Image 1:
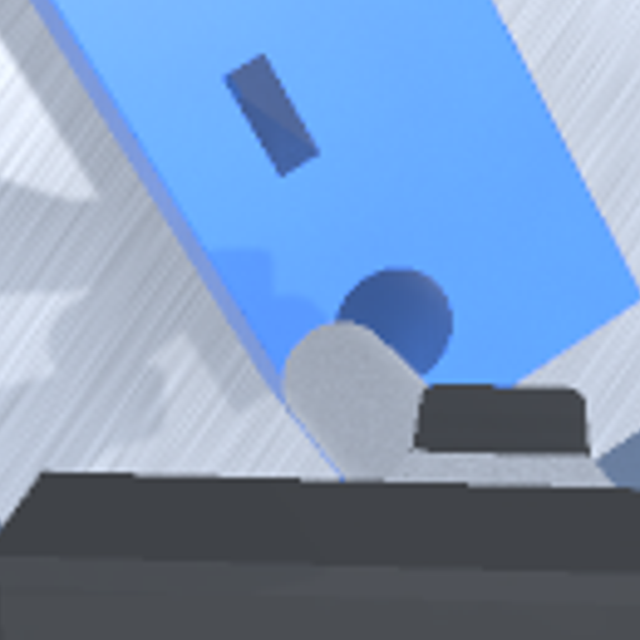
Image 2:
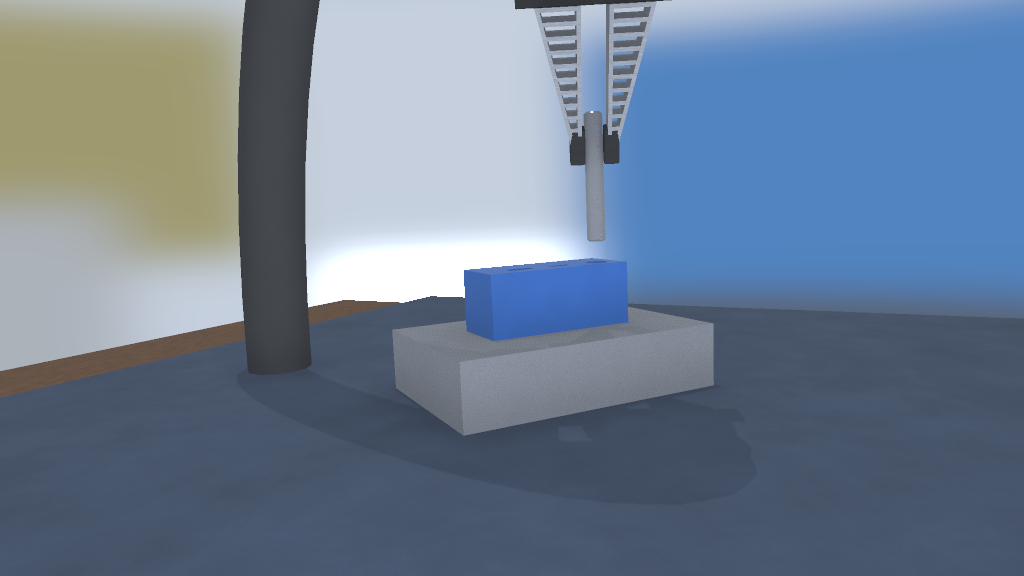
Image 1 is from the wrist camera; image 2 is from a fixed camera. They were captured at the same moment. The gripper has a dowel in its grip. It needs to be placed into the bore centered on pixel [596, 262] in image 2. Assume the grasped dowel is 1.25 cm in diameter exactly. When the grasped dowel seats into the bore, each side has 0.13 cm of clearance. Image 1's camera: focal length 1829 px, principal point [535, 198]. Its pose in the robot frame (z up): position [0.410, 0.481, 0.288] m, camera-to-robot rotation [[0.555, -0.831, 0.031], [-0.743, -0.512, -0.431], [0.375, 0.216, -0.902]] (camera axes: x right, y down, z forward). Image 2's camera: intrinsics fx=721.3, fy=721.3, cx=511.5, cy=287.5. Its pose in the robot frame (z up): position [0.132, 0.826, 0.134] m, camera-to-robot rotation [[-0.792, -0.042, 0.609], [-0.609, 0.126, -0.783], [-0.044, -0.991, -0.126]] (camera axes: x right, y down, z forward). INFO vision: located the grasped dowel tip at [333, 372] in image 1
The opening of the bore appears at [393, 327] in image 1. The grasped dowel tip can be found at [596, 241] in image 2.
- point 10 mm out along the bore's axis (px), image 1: [420, 352]
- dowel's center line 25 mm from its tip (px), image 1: [403, 449]
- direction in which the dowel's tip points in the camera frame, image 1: [-0.37, -0.22, 0.90]
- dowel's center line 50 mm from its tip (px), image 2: [594, 167]
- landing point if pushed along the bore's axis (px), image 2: [597, 263]
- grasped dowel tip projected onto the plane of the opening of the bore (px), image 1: [297, 333]

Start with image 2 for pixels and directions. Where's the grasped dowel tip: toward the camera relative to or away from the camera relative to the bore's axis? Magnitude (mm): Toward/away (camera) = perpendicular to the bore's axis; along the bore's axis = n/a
toward, 11.9 mm

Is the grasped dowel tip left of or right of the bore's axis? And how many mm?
right, 0.5 mm

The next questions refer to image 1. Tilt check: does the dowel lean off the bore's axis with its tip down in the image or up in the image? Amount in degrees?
0.0 degrees
